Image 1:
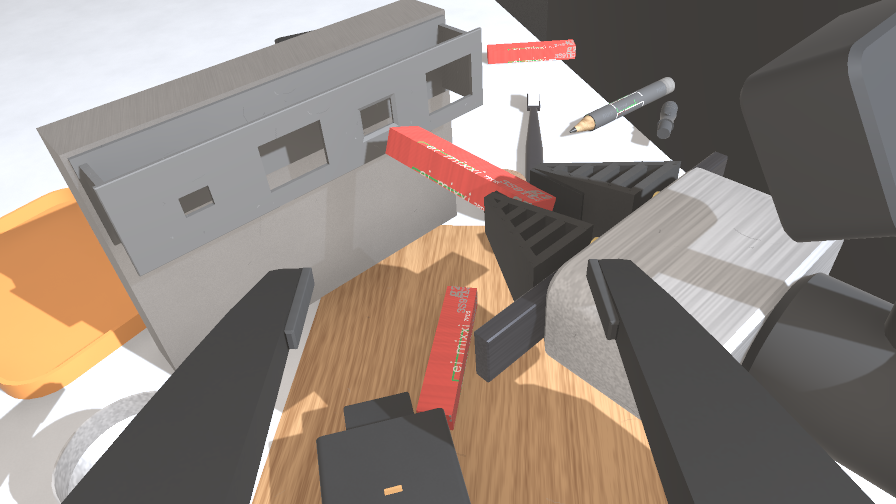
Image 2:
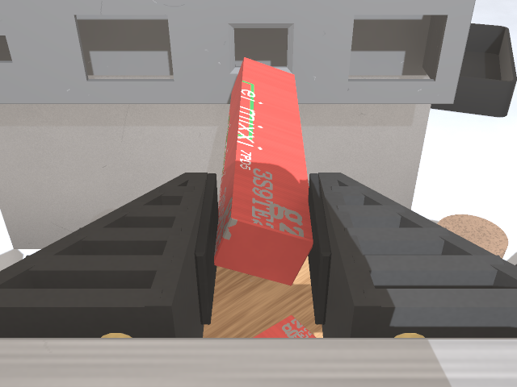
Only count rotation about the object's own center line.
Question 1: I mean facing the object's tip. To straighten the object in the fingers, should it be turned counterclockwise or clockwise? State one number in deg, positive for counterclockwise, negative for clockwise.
-20

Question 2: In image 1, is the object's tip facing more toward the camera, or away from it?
away

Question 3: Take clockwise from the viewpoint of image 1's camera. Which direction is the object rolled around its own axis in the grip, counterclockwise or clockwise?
clockwise
